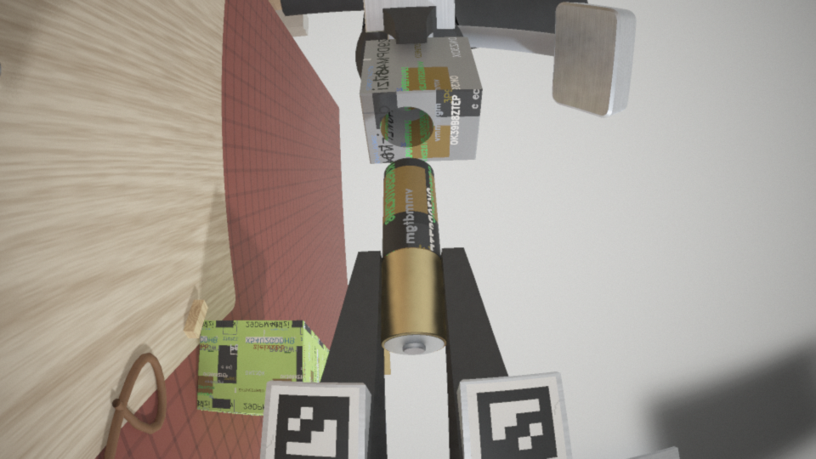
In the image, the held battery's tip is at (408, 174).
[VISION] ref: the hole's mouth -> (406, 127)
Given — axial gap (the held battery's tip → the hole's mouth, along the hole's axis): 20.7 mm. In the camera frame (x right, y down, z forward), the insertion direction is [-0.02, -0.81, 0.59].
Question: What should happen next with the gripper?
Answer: It's lined up and straight, so push it straight in.

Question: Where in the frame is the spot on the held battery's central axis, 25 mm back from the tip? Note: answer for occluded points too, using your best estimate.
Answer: (411, 248)

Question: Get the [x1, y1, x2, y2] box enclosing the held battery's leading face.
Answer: [383, 156, 433, 191]

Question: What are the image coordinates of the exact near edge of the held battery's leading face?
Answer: (408, 156)

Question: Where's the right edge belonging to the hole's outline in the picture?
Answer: (433, 127)

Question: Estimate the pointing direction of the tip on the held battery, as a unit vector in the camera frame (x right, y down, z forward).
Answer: [-0.02, -0.81, 0.59]

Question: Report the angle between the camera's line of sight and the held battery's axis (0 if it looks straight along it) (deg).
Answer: 46°

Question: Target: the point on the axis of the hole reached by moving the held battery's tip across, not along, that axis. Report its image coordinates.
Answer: (408, 174)

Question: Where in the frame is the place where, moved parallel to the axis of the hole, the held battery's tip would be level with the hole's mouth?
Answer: (407, 127)

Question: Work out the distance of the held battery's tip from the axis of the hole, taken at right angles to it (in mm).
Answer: 0.2 mm

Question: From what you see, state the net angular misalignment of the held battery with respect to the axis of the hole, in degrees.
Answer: 0°
